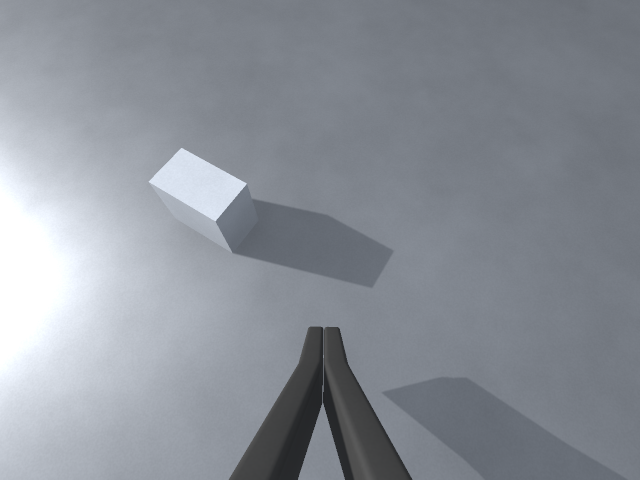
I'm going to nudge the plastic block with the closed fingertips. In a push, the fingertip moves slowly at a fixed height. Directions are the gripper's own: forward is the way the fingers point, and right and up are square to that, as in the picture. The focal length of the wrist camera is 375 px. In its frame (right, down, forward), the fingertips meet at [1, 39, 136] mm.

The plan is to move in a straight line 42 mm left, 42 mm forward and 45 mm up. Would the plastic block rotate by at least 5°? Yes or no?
Yes

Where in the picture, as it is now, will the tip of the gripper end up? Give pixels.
[228, 199]

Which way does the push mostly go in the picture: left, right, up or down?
up

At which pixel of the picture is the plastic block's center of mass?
[208, 202]
